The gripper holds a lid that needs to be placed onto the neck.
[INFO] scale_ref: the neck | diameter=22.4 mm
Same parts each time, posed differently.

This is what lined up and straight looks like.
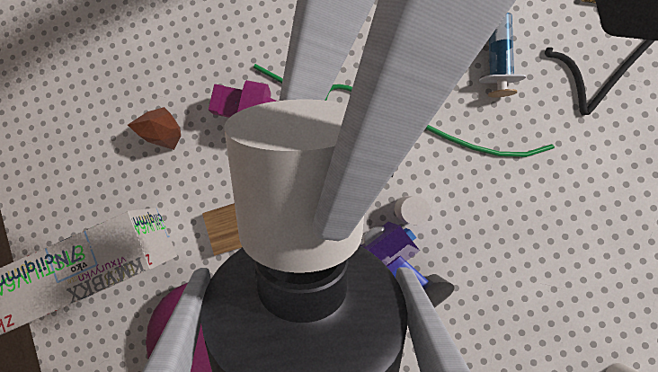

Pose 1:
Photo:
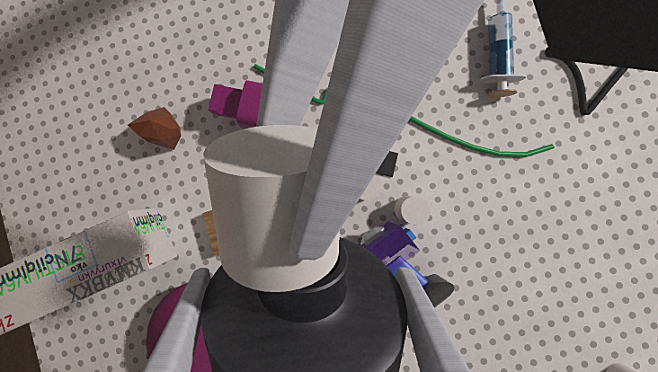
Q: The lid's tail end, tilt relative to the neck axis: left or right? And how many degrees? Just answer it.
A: 0°

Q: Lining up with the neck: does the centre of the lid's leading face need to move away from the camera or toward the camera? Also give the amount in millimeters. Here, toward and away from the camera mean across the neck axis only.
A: 0 mm

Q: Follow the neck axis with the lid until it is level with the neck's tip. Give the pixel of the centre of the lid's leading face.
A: [279, 254]

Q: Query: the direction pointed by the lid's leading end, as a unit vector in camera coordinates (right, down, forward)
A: [0.05, 0.90, 0.42]
